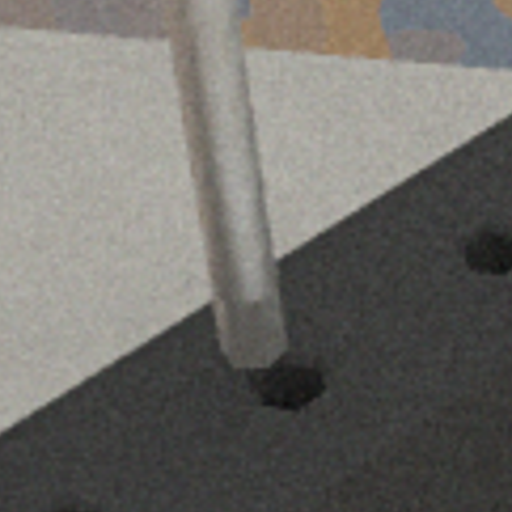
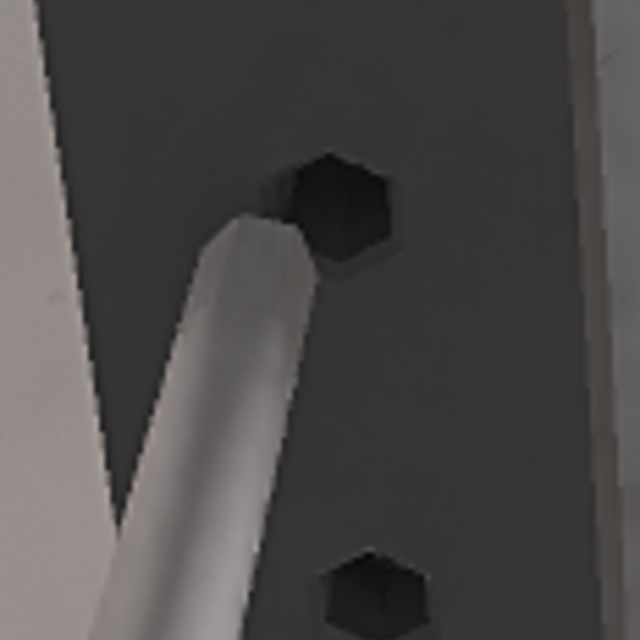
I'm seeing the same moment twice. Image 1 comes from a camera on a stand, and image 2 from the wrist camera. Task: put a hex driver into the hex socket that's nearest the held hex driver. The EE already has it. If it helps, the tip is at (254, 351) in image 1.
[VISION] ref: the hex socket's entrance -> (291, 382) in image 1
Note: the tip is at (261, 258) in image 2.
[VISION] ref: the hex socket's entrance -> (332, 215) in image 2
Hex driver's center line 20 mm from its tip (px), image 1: (232, 208)
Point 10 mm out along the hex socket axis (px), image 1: (281, 313)
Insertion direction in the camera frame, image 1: [-0.02, 0.70, 0.72]
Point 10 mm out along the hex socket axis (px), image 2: (312, 308)
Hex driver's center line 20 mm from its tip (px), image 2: (208, 464)
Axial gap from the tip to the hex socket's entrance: 3 mm
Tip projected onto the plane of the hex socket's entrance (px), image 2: (267, 233)
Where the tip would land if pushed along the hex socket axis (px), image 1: (257, 369)
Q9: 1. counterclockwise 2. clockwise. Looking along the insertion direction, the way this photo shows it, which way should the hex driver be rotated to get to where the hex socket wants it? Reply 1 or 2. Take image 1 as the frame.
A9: 2
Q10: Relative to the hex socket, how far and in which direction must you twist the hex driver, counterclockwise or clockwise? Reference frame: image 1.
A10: Twist it 14° clockwise.
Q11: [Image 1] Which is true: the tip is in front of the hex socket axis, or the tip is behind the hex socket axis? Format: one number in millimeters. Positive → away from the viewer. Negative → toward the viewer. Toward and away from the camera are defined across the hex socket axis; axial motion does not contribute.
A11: 3
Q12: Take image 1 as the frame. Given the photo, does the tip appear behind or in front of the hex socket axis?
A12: Behind
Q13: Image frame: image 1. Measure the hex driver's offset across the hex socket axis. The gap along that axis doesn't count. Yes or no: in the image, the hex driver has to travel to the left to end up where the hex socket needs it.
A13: No
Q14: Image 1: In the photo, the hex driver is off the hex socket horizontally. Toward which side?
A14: The left side
